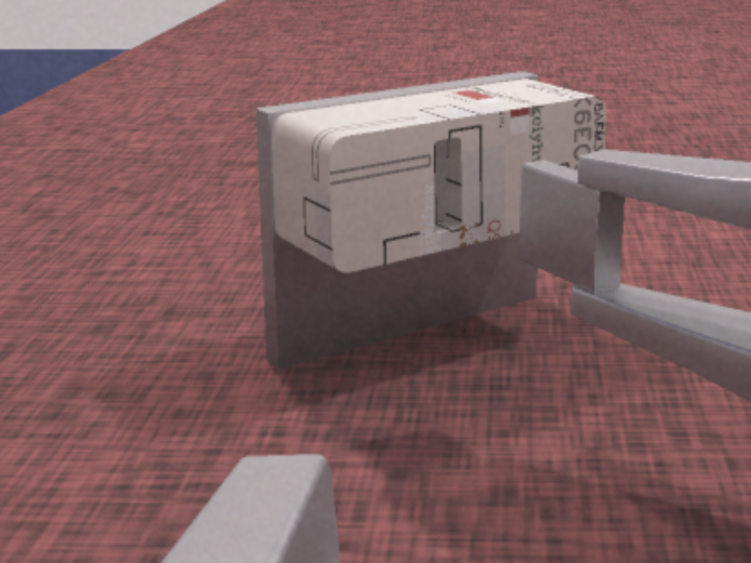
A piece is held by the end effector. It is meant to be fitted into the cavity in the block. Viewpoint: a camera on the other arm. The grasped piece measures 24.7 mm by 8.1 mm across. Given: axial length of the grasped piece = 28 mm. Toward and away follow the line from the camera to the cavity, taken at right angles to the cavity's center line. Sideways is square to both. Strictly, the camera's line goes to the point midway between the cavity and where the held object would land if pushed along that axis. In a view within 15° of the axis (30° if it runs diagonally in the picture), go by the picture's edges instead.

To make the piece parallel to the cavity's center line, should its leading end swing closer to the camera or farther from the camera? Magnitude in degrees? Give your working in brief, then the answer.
If it were straight, the piece would be seen about 41° from end-on
It's seen about 41° from end-on
Its back end leans 41 - 41 = 0°
Answer: 0°
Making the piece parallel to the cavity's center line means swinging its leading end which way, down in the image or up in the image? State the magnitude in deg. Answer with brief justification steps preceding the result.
Leading end at [532, 210]
20 mm back along its center line: [585, 230]
If it were straight, that would be at [585, 230]
The difference has a component of 0.0 px down in the image
At about 4.3 px/mm, that's 0.0 / 4.3 = 0.0 mm
Its back end leans asin(0.0 / 20) = 0° that way
Answer: 0°
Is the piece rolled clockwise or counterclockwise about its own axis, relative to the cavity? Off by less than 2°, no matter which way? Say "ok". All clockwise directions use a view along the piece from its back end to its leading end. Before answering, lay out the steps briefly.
Across its leading end, its midline runs from [530, 258] to [535, 161]
Matched to the cavity, that would run from [532, 257] to [533, 161]
So it's rolled about 3° clockwise
Answer: Clockwise
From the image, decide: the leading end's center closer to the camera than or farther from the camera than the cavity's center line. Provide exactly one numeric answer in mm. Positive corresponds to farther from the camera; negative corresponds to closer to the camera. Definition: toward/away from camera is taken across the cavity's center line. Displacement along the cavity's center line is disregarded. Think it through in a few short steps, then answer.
Leading end at [532, 210], cavity at [448, 185]
Gap along the axis ≈ 30.7 mm
Pushed straight in, it lands at [462, 182]
Its miss has a component of 12.2 px farther from the camera
Scale that way ≈ 2.99 px/mm
Offset = 12.2 / 2.99 = 4.1 mm
Answer: 4.1
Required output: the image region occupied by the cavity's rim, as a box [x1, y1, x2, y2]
[433, 136, 462, 234]
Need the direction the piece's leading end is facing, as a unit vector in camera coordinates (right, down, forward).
[-0.58, -0.16, 0.80]
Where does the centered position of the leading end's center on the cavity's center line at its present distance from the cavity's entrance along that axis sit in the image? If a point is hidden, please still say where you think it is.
[518, 213]
